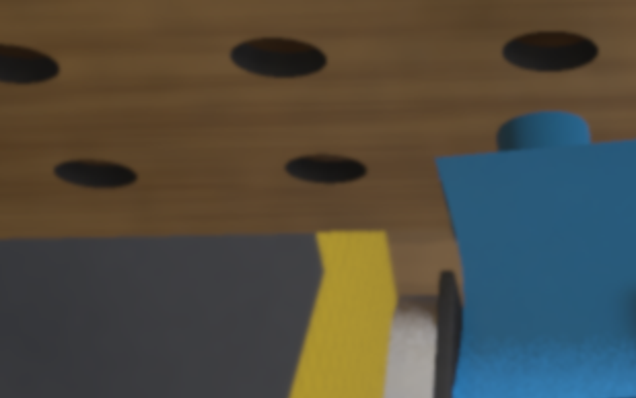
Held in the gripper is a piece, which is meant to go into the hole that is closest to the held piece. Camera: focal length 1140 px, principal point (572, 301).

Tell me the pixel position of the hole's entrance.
(550, 52)
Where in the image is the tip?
(541, 128)
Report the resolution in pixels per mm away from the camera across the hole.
5.4
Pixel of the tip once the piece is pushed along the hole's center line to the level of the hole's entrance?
(542, 63)
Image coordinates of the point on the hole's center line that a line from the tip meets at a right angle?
(550, 117)
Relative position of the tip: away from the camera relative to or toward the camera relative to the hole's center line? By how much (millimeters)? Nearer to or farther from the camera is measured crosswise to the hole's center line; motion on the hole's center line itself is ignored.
away, 2.2 mm
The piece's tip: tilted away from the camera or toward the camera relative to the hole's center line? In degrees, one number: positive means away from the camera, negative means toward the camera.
0.2
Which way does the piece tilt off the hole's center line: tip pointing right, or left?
left
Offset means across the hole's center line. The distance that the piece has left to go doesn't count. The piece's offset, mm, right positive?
-0.9 mm
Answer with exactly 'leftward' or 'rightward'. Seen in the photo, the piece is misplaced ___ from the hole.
leftward
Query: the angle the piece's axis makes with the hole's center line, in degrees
5.2°
